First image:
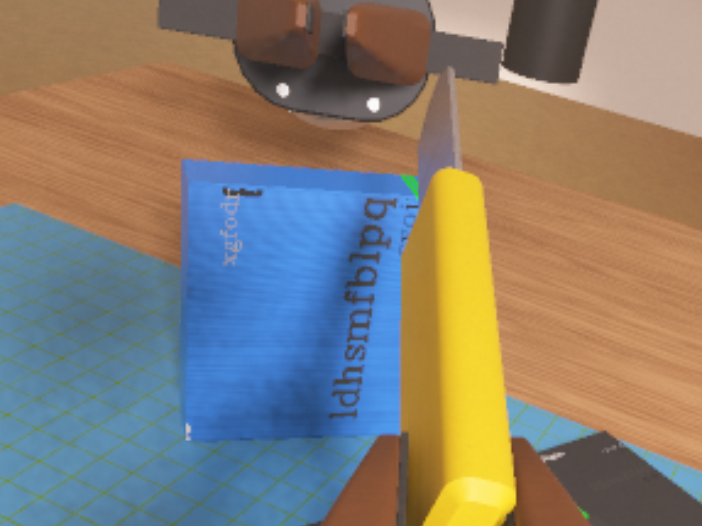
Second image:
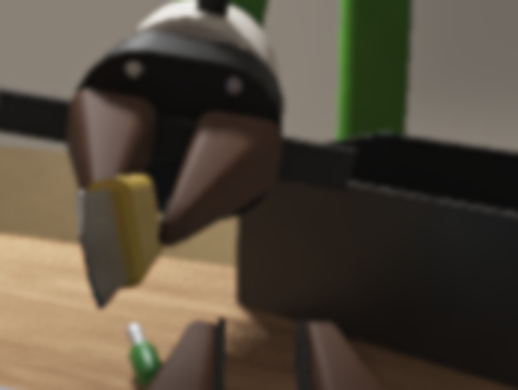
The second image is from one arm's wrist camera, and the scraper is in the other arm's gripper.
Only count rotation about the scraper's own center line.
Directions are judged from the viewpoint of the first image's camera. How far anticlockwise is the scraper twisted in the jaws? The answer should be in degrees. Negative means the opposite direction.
-19
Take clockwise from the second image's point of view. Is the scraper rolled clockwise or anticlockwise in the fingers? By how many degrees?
Anticlockwise, 19°
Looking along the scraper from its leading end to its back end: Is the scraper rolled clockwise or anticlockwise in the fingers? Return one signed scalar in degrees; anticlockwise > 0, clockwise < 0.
19
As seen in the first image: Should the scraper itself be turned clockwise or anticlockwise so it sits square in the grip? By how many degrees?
Anticlockwise, 19°
